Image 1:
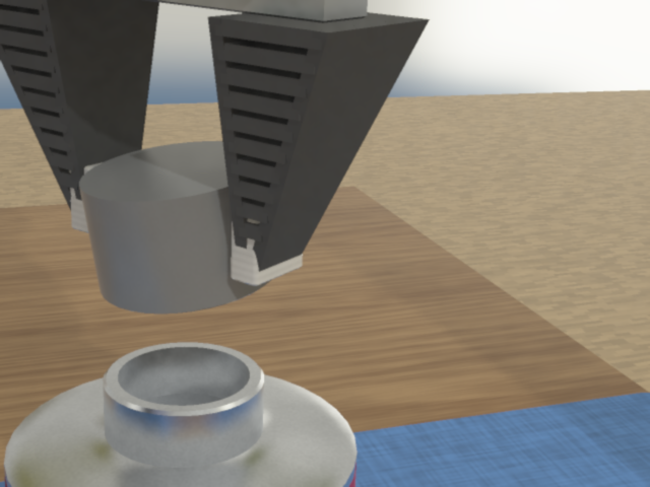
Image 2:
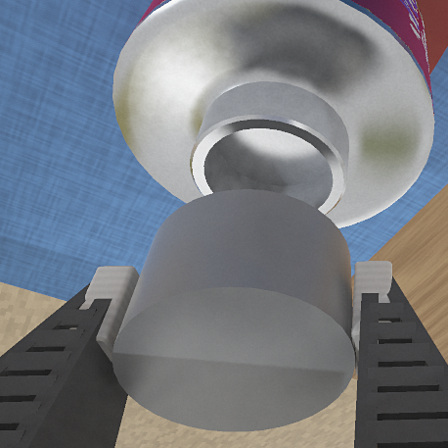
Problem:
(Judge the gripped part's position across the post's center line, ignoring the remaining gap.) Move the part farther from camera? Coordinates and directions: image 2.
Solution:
No

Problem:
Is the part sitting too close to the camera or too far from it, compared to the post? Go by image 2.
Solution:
Too far

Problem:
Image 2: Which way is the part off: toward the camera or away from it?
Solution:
Away from the camera, 2 mm.

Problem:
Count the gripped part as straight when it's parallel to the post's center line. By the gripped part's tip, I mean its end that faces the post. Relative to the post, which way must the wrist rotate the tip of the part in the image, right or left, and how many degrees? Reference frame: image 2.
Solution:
Right, 2 degrees

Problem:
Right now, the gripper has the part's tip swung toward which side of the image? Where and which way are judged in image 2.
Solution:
Left

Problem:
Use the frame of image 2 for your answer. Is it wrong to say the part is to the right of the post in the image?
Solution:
No

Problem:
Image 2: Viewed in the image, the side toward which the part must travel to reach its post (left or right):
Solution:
Left

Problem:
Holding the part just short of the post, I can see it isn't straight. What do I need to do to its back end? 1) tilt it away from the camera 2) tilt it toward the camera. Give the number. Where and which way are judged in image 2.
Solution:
1
